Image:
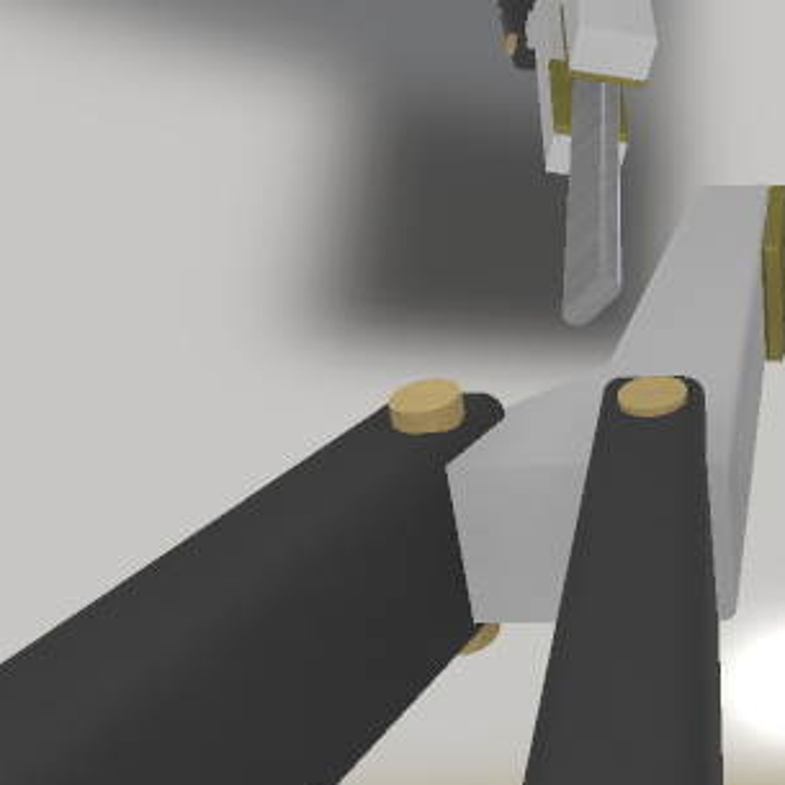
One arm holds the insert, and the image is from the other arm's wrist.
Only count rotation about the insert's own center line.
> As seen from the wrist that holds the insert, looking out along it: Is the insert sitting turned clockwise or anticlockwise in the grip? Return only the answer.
Anticlockwise
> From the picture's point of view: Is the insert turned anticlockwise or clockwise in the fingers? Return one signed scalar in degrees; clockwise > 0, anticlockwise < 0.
27
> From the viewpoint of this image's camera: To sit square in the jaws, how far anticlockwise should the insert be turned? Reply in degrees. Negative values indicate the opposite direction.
27
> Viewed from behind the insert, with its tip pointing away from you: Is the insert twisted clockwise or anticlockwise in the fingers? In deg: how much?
Anticlockwise, 27°
